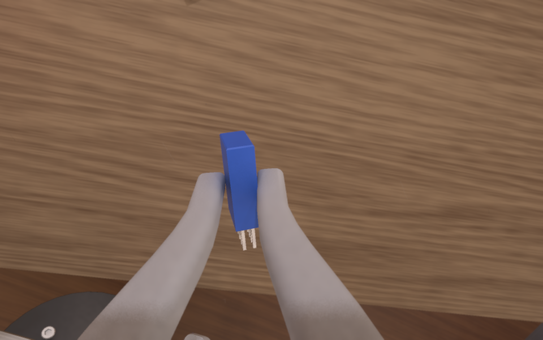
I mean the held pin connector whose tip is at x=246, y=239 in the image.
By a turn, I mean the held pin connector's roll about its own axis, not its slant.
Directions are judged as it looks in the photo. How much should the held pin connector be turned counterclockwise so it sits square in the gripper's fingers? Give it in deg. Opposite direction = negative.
-13

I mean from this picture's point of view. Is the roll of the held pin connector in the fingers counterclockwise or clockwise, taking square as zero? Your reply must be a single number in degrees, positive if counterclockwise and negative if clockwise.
+13

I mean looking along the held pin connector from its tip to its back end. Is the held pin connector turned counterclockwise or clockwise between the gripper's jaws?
clockwise

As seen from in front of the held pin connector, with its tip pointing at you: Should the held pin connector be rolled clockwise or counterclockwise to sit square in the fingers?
counterclockwise
